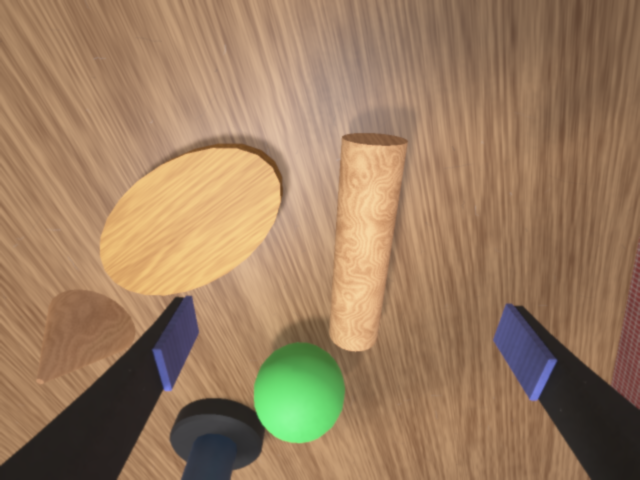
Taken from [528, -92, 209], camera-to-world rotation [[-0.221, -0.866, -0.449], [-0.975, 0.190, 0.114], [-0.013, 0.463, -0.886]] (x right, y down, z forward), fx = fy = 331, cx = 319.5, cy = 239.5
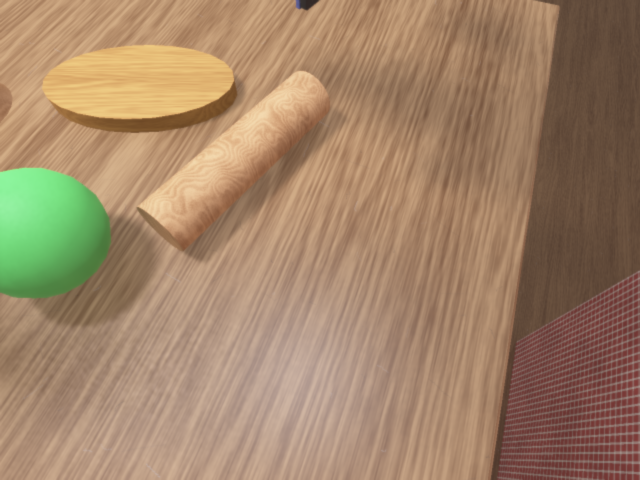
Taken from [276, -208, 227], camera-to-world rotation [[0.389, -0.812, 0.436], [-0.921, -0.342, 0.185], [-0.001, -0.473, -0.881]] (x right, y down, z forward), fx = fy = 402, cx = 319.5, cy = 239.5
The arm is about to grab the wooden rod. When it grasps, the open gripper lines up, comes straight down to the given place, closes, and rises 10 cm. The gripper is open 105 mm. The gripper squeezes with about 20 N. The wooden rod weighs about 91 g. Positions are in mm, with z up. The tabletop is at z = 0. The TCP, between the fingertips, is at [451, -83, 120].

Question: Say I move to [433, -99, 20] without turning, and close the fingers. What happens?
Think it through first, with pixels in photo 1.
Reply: Open fingertips: [285, 226] and [451, 231]
Their height above the table: 20 mm
Way in: clear.
The fingers overlap it by 17 mm from their tips.
Width at the pads: 36 mm
Once gripped, the pads press on it about 5° from head-on.
Weight: about 91 g
Center of mass: [362, 250], 17 mm horizontally from the middle of where it's gripped
The pads can hold that.
Answer: It's held firmly, and lifts cleanly.

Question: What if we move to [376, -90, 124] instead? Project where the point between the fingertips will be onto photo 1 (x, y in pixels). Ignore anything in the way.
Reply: [396, 453]

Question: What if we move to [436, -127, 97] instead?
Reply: [455, 290]
